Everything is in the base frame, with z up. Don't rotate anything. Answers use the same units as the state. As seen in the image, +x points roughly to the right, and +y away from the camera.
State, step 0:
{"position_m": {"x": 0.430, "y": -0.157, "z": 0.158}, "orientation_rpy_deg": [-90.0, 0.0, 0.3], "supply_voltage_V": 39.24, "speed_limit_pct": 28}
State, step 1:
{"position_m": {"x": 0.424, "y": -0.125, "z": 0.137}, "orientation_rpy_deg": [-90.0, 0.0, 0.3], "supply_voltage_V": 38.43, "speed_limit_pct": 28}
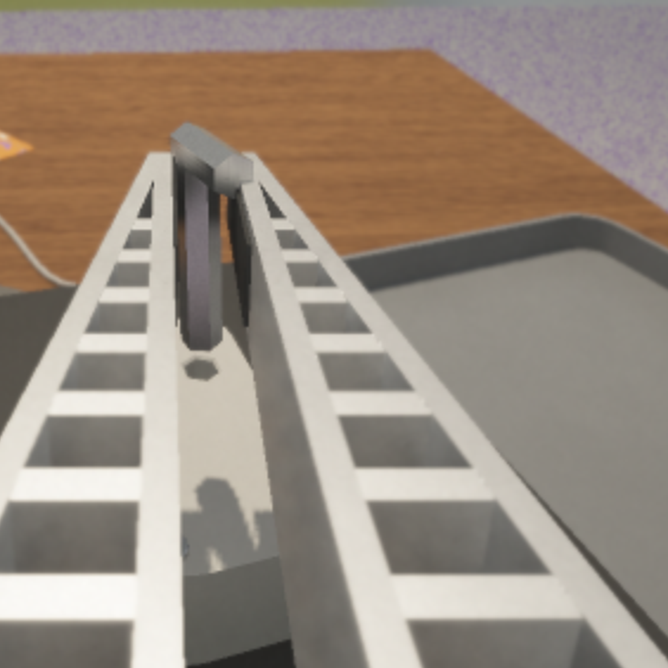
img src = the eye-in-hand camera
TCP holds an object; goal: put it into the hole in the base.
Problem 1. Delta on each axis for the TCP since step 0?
{"x": -0.006, "y": 0.032, "z": -0.021}

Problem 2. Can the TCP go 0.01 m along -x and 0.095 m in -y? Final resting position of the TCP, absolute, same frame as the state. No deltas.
{"x": 0.414, "y": -0.220, "z": 0.137}

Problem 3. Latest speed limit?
28%
